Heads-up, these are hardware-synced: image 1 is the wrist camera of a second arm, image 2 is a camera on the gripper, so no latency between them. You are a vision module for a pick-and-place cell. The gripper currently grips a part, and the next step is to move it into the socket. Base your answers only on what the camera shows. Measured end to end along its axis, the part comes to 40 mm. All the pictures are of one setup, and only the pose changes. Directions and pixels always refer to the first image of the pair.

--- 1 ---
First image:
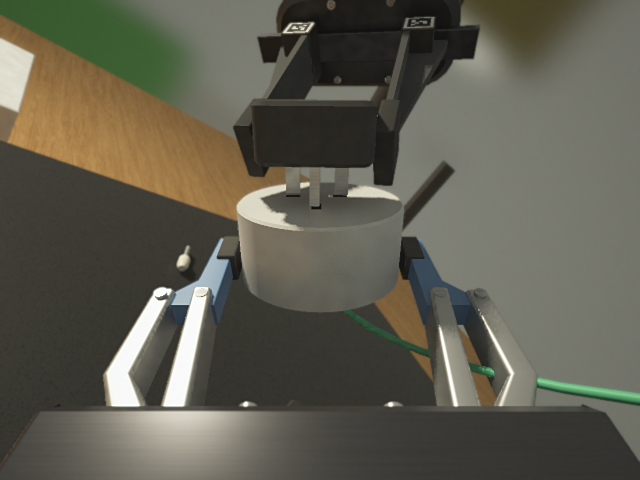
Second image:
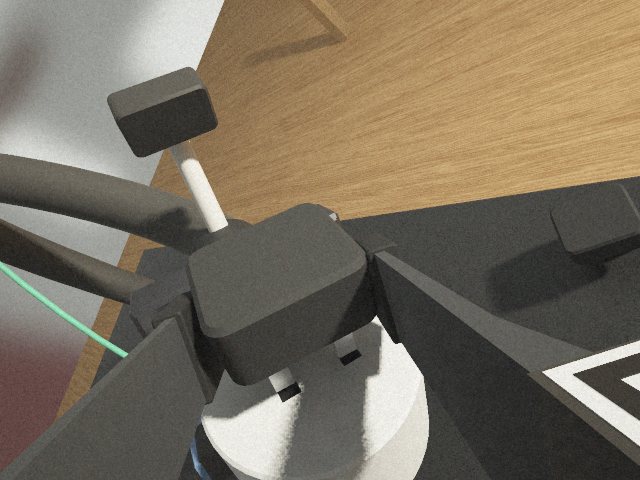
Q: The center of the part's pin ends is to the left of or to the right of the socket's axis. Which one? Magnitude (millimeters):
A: 0.2 mm left
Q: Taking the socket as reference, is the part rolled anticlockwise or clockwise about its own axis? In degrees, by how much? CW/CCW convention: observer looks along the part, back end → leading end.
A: 3° clockwise
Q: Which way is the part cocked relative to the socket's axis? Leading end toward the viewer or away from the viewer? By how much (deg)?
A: 0°
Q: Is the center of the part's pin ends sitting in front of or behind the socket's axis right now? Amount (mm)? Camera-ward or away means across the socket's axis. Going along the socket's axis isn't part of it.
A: 2.1 mm in front
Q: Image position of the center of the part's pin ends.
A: [316, 199]

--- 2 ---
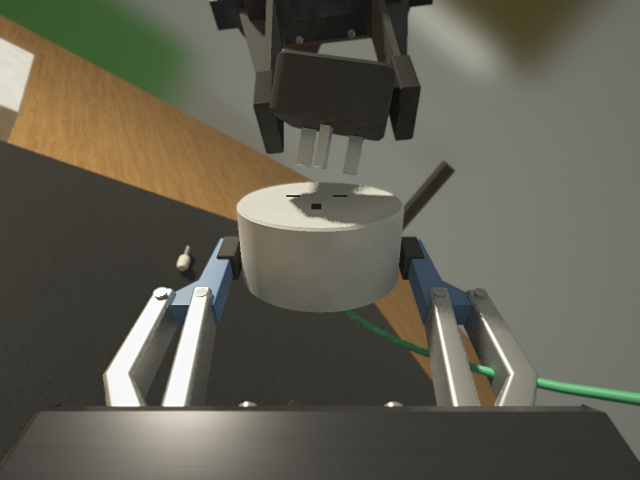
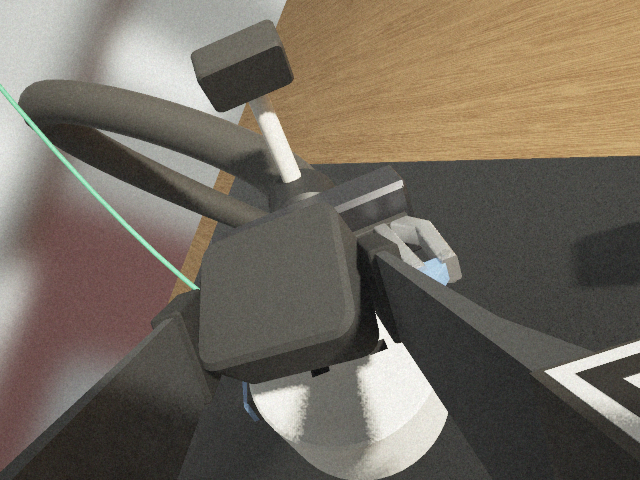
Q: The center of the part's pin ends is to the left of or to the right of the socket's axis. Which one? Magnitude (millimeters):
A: 2.8 mm right
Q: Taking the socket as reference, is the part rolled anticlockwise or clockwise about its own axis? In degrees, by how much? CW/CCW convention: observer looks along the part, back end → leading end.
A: 11° clockwise
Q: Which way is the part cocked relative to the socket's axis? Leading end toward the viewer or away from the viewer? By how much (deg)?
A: 12° toward
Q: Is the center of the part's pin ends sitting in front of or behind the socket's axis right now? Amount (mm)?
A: 2.2 mm behind
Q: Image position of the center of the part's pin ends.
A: [322, 169]
